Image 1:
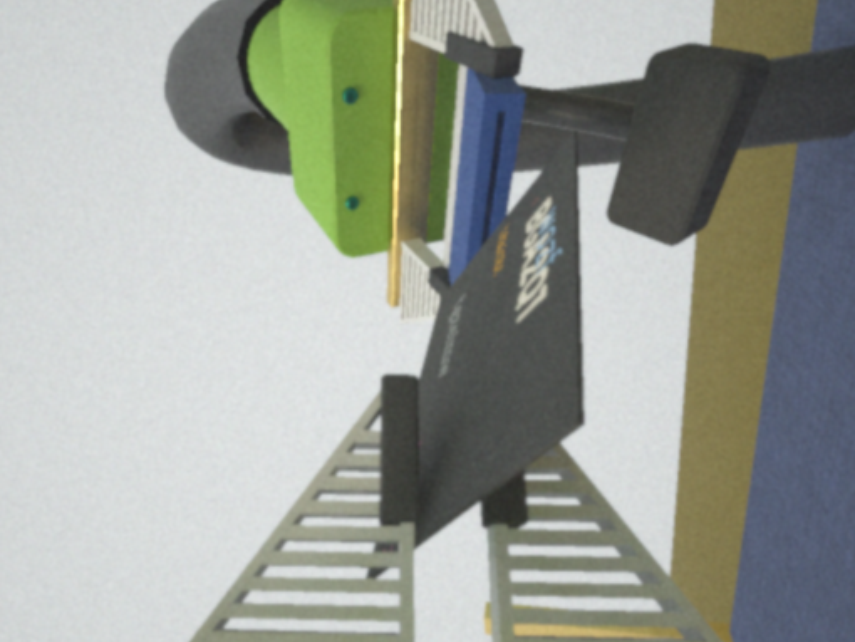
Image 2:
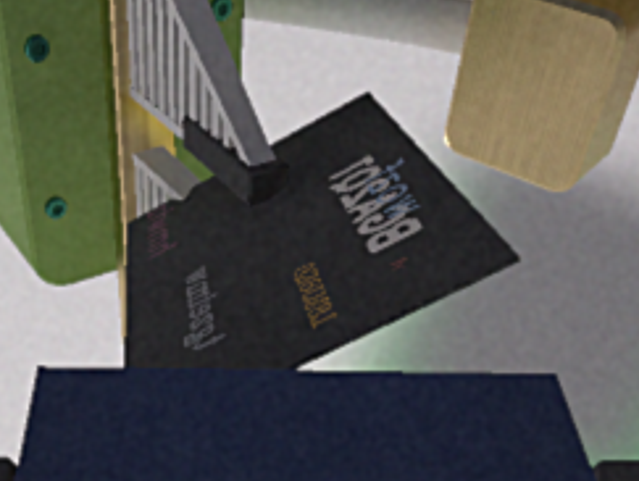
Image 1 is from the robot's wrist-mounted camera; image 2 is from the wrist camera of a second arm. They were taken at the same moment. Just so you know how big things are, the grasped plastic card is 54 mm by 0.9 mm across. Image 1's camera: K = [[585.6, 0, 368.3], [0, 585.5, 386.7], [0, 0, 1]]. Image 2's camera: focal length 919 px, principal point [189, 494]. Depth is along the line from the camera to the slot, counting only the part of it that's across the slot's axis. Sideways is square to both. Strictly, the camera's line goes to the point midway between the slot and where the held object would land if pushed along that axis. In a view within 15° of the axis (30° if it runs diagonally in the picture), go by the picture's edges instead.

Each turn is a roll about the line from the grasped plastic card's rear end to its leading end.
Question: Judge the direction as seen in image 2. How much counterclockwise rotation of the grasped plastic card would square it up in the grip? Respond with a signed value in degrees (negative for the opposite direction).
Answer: -27.4
